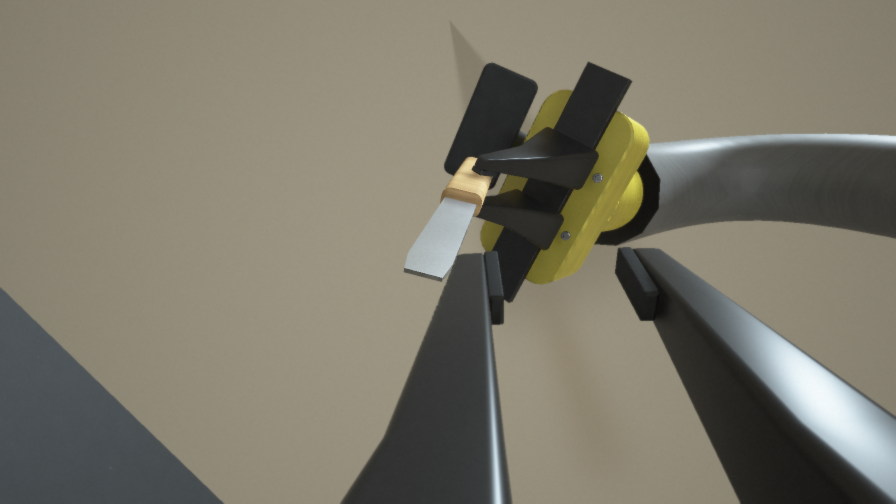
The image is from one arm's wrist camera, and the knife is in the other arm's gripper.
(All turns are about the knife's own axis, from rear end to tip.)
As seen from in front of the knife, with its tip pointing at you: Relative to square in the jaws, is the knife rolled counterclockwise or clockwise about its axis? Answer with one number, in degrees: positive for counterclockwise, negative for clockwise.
12
